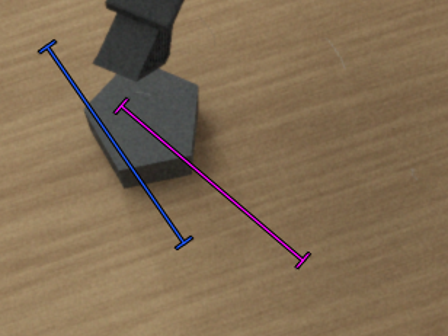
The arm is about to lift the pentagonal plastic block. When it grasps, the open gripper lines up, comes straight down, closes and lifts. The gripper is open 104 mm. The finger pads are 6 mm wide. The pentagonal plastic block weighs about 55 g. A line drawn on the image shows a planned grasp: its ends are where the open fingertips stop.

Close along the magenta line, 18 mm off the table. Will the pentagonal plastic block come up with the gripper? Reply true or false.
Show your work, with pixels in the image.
Open fingertips: (121, 106) and (302, 260)
Way in: a finger hits the pentagonal plastic block at (113, 97).
Answer: false
